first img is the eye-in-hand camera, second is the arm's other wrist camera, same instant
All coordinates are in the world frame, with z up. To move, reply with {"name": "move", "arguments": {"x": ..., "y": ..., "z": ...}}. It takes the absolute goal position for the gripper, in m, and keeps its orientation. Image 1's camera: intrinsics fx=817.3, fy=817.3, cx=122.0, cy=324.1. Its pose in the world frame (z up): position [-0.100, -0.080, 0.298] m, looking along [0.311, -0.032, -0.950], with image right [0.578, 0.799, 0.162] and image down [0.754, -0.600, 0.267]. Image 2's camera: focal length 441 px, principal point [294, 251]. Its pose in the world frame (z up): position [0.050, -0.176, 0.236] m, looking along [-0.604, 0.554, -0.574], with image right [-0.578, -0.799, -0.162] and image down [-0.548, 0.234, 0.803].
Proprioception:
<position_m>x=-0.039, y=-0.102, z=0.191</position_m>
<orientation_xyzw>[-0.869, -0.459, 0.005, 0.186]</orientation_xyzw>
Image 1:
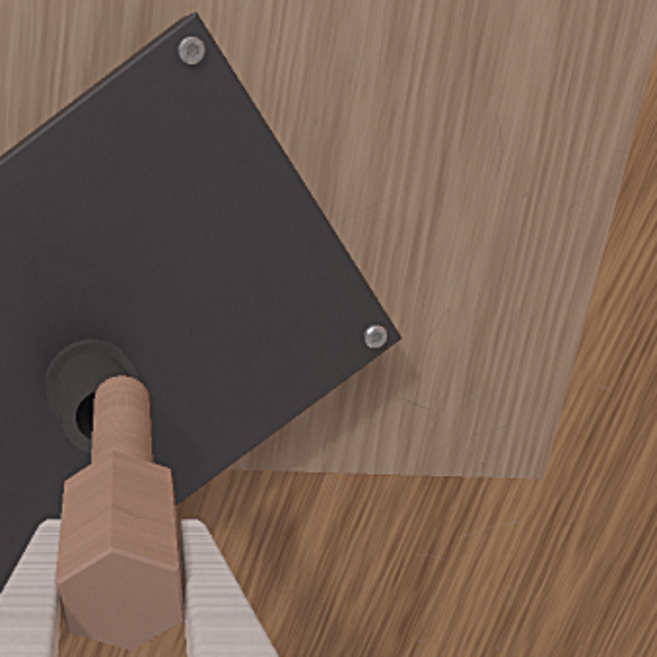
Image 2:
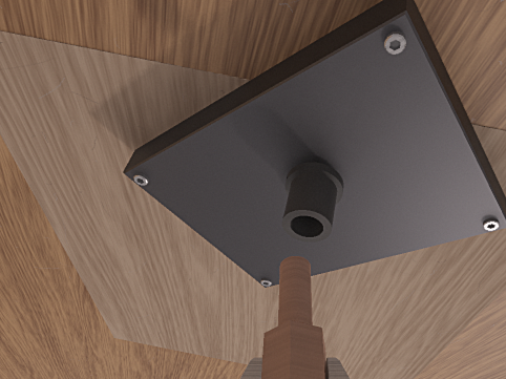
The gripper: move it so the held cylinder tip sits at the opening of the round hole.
{"name": "move", "arguments": {"x": -0.034, "y": -0.108, "z": 0.180}}
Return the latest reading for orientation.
[-0.869, -0.459, 0.005, 0.186]
